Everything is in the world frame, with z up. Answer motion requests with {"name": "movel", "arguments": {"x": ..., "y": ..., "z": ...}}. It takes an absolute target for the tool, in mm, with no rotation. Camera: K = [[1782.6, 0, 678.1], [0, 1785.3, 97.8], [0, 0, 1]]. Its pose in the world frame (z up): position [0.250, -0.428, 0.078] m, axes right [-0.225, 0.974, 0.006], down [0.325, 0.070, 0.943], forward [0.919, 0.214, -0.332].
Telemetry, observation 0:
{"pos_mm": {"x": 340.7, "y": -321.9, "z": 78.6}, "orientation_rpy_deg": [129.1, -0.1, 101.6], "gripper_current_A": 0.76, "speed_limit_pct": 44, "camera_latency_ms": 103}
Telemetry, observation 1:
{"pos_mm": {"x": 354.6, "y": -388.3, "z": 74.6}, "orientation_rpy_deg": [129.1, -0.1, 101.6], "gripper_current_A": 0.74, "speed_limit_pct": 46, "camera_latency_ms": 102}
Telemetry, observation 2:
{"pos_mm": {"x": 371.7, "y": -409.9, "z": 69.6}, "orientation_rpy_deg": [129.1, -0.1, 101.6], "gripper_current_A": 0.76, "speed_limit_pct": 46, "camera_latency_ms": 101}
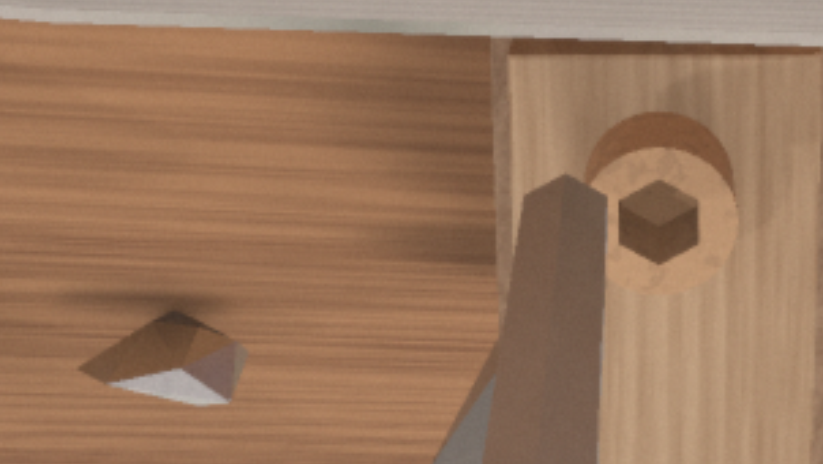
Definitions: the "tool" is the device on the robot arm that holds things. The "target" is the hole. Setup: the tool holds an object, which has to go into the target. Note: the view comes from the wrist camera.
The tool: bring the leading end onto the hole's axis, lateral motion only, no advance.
{"name": "movel", "arguments": {"x": 372.8, "y": -400.3, "z": 73.8}}
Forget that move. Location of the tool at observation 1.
{"x": 354.6, "y": -388.3, "z": 74.6}
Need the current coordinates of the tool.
{"x": 371.7, "y": -409.9, "z": 69.6}
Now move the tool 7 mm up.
{"name": "movel", "arguments": {"x": 371.7, "y": -409.9, "z": 76.6}}
